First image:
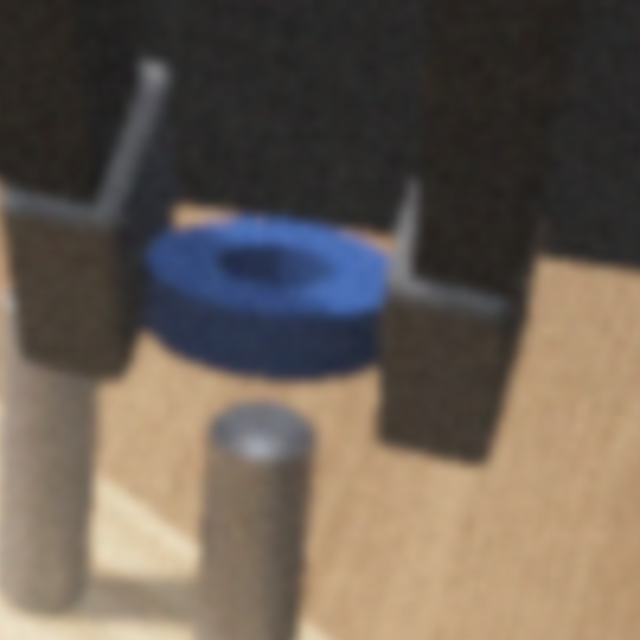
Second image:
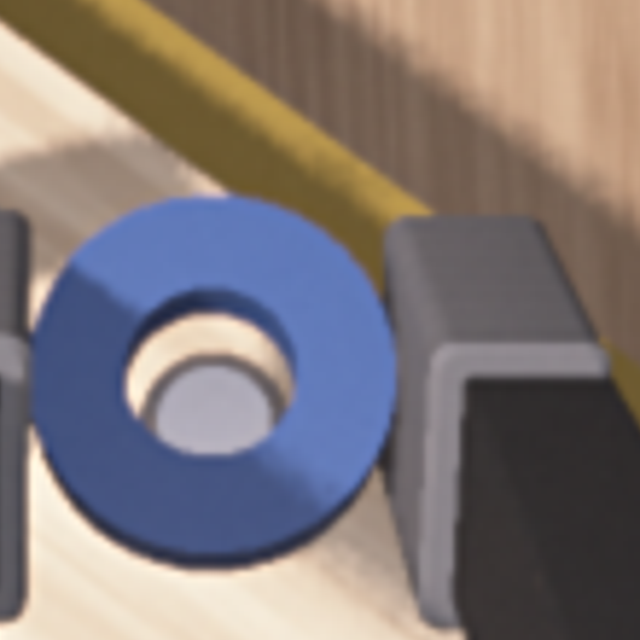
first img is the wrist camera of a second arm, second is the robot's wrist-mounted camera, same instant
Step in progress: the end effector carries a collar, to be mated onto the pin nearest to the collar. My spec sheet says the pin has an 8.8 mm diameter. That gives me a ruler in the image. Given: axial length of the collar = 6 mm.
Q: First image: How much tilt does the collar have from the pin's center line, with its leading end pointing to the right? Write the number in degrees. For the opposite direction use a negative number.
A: -2
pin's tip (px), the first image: (263, 418)
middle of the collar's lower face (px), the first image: (268, 333)
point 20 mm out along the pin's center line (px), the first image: (283, 180)
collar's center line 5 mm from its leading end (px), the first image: (275, 272)
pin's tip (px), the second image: (214, 422)
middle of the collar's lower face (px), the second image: (210, 397)
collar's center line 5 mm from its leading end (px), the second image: (211, 373)
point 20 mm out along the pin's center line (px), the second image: (213, 352)
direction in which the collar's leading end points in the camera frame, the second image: [0.02, 0.35, 0.94]
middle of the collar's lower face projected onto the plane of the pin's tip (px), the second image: (210, 420)
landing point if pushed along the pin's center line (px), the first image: (261, 418)

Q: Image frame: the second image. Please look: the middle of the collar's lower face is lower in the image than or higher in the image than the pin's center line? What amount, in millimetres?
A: higher, 0.1 mm
